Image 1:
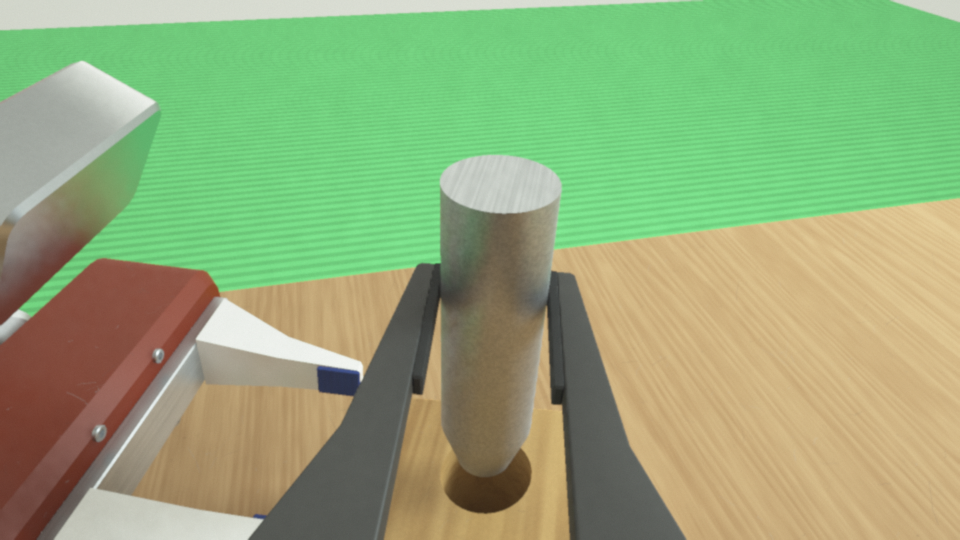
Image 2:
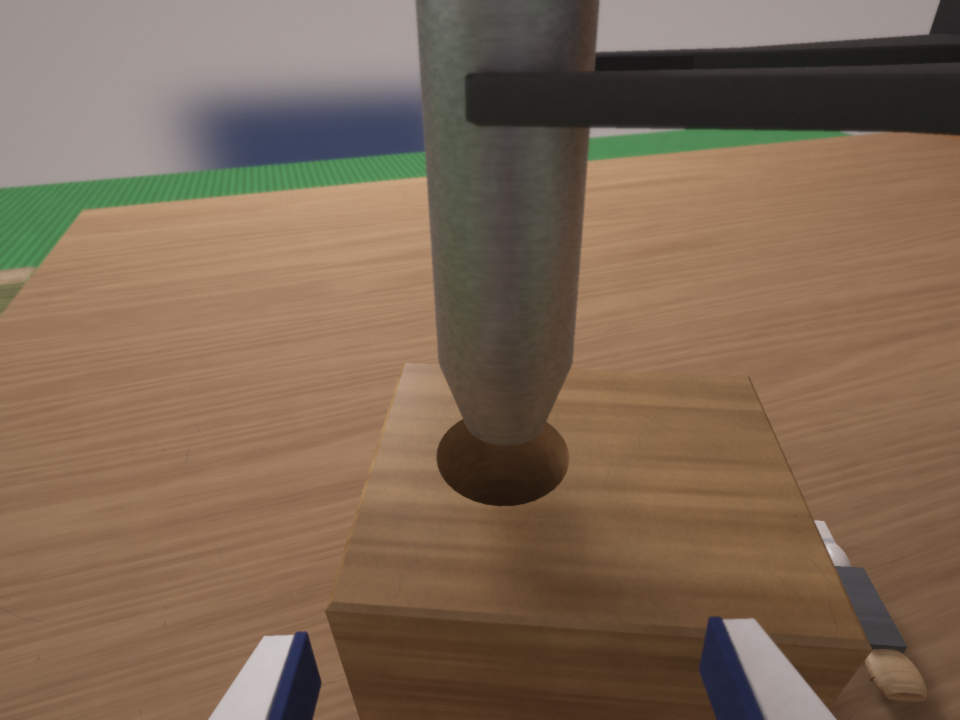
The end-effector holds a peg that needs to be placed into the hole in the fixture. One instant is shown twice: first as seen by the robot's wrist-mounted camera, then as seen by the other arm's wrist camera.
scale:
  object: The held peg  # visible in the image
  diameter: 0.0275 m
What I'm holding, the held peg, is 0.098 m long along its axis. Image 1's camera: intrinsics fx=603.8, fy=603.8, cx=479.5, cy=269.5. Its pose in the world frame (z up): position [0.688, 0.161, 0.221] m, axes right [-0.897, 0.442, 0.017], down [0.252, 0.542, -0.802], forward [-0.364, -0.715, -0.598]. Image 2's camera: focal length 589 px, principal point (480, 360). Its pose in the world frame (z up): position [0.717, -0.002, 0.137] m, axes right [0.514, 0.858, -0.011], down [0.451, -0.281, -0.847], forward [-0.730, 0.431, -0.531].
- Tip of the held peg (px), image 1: (484, 453)
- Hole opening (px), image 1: (486, 472)
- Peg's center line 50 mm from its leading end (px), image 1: (491, 339)
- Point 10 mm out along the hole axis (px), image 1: (484, 453)
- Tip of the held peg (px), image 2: (505, 420)
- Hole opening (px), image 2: (502, 453)
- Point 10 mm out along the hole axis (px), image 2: (502, 421)
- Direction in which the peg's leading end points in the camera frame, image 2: [0.02, 0.86, 0.52]
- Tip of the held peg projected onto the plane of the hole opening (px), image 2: (504, 453)
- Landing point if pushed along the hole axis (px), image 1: (485, 473)

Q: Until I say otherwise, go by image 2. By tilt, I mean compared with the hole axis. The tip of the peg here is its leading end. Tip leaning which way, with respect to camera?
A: Toward the camera.

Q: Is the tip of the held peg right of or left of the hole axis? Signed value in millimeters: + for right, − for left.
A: 0
